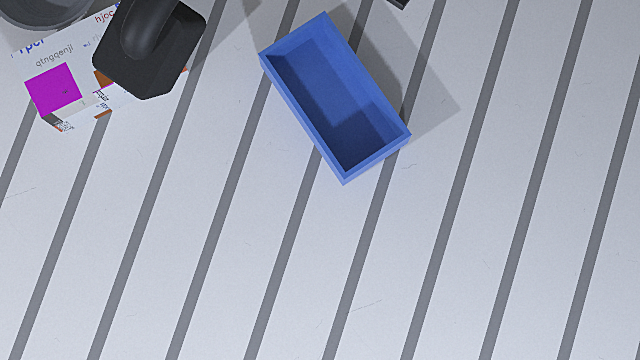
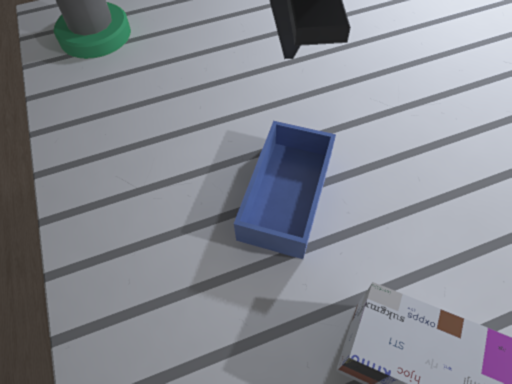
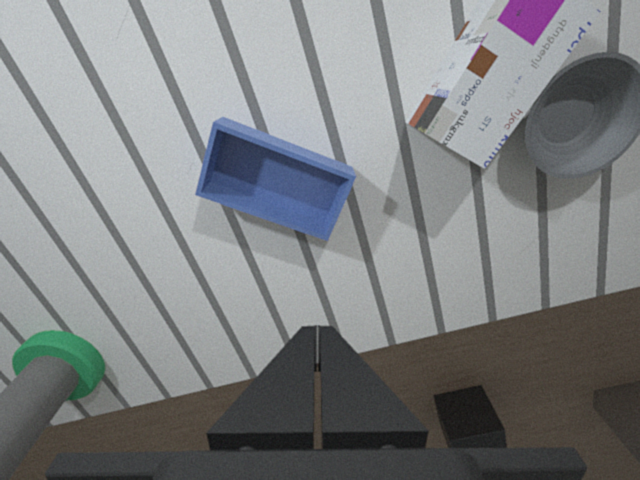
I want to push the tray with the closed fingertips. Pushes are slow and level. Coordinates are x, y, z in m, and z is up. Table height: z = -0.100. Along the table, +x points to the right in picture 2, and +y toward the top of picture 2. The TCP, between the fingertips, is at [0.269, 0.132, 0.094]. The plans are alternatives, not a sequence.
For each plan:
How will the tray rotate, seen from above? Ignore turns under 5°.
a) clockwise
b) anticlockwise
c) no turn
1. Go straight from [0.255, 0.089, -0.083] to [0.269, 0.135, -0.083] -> c
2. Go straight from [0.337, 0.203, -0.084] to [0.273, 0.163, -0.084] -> b
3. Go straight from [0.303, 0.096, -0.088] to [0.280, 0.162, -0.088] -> a
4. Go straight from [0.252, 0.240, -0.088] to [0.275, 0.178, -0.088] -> a
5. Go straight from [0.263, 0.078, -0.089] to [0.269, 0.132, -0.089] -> c
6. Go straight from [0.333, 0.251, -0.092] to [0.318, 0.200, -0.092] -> a
